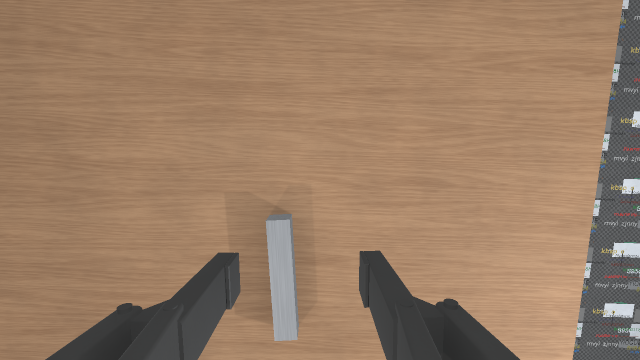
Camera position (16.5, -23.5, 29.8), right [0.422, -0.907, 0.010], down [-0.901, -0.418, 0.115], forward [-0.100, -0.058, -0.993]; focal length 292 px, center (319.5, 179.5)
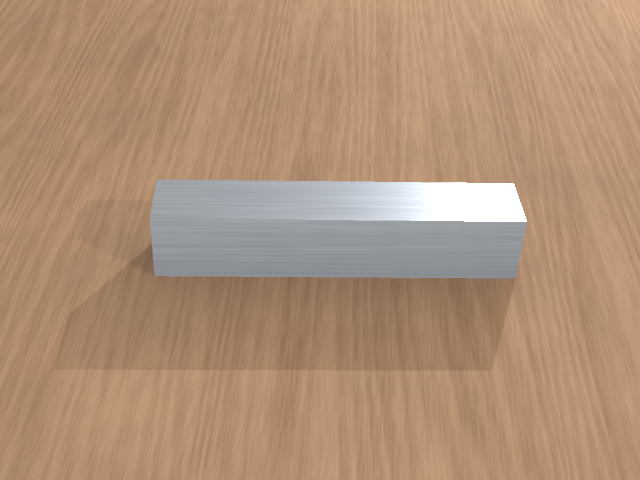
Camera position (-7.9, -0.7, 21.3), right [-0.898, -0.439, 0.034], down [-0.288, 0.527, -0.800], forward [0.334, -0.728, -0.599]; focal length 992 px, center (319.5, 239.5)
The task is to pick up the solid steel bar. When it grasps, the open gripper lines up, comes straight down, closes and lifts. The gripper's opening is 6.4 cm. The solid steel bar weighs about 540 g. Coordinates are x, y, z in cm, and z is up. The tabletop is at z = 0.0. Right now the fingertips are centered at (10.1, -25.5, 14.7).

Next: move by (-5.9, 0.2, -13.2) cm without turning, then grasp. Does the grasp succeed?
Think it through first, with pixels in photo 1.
Open fingertips: (249, 266) and (313, 265)
Their height above the table: 1.6 cm
Way in: clear.
The fingers overlap it by 0.9 cm from their tips.
Width at the pads: 2.3 cm
Once gripped, the pads press on it head-on.
Weight: about 540 g
Center of mass: (283, 276), 1.2 cm horizontally from the middle of where it's gripped
The pads can hold that.
Answer: Yes.

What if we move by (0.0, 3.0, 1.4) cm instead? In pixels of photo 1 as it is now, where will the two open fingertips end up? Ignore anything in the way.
(174, 259) and (307, 258)

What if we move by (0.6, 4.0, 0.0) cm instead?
(174, 231) and (296, 230)

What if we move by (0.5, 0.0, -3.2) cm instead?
(256, 243) and (355, 242)

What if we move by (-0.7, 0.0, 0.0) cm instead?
(235, 282) and (353, 281)

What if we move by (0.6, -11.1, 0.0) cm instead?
(427, 342) and (541, 341)

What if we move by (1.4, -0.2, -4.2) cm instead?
(267, 228) and (361, 227)

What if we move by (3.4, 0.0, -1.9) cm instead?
(271, 208) and (379, 207)

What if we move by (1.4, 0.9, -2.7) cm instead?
(247, 229) and (350, 227)
